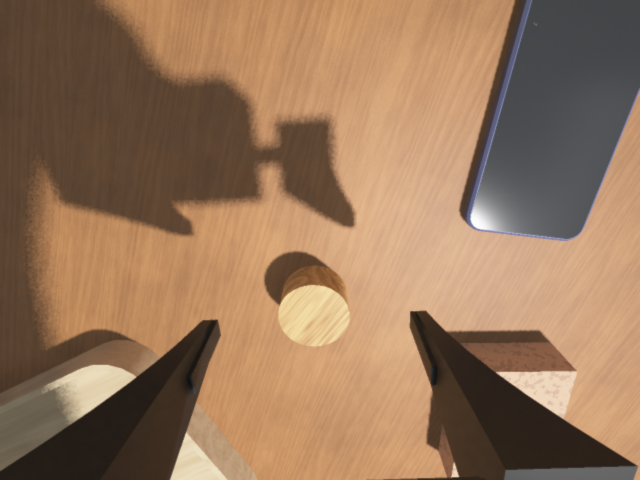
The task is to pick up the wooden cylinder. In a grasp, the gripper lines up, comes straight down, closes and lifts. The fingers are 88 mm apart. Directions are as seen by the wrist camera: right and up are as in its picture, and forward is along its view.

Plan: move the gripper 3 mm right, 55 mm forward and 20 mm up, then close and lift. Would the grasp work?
No

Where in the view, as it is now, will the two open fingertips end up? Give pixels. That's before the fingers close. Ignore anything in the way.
(248, 273) and (392, 267)

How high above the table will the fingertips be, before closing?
8 mm
